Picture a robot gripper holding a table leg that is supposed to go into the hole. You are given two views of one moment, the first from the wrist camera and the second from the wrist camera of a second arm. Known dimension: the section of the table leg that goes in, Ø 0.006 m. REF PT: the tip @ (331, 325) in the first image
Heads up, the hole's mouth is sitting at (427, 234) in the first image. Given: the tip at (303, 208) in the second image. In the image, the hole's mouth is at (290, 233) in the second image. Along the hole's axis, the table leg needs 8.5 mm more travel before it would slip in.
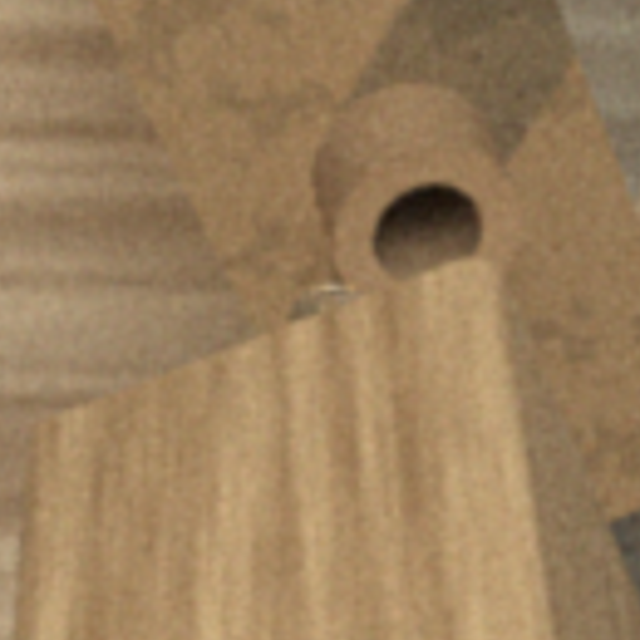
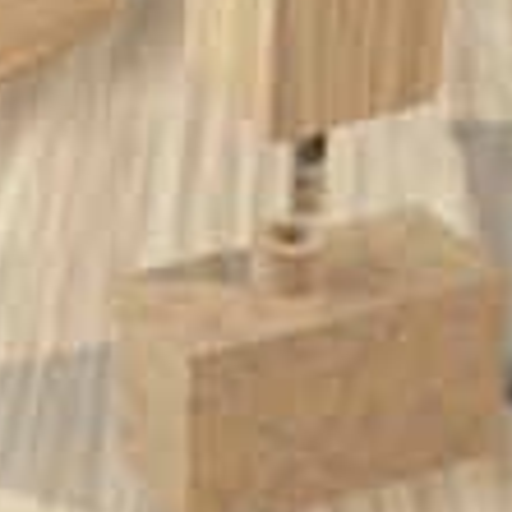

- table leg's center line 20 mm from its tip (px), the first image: (341, 506)
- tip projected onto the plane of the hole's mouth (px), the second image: (301, 257)
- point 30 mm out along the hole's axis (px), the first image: (520, 499)

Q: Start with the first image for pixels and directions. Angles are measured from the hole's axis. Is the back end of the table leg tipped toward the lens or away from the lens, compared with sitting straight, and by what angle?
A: Toward the lens, 3°

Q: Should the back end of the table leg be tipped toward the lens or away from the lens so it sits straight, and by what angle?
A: Away from the lens, 3°
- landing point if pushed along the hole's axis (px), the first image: (310, 256)
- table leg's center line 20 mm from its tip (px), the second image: (309, 95)

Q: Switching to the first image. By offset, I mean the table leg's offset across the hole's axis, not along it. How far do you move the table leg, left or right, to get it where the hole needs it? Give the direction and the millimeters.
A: 7.4 mm right

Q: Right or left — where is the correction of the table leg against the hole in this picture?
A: Right
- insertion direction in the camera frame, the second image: [0.00, 0.84, 0.54]

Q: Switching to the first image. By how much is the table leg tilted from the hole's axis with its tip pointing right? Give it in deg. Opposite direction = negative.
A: +6

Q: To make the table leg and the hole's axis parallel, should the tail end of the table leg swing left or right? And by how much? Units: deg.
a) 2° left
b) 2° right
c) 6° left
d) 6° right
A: d
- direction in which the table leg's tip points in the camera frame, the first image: [0.03, -0.67, 0.74]
